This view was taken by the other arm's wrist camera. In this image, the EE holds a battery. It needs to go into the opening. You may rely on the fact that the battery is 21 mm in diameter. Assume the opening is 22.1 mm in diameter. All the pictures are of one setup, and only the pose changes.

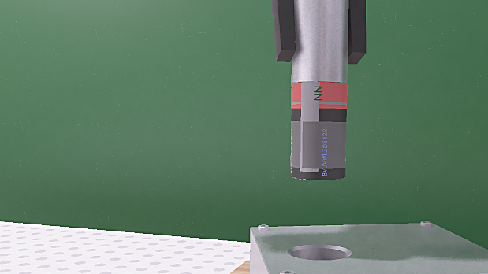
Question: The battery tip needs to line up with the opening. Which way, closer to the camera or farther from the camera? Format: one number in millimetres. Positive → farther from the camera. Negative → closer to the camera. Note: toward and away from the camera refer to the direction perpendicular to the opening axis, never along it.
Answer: -4.7
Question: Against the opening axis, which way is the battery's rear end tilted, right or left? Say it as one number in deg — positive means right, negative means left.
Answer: 0
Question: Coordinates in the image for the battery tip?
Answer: (318, 177)

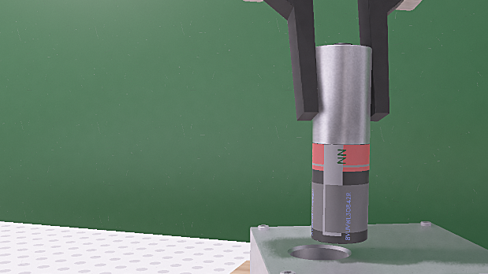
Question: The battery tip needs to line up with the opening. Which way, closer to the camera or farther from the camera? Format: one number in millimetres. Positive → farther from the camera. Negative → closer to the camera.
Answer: 1.4
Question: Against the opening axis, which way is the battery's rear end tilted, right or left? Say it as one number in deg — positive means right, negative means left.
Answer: 0
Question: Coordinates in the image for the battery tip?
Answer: (339, 238)

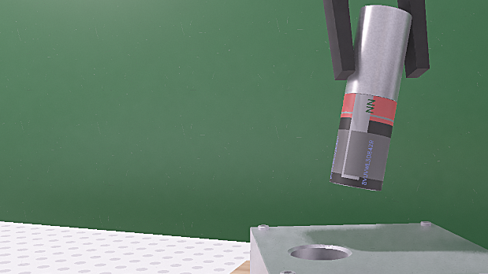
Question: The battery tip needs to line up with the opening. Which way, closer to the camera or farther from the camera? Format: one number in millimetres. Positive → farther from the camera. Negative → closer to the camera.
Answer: -14.1
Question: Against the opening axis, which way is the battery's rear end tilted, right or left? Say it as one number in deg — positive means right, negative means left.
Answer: 9
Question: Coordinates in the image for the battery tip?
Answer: (355, 186)

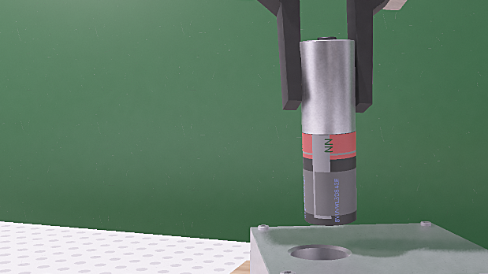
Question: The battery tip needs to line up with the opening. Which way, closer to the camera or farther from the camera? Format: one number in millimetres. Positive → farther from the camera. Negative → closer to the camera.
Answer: -14.7
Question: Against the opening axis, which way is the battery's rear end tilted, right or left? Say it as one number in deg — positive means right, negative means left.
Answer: -2
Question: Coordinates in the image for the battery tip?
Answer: (330, 219)
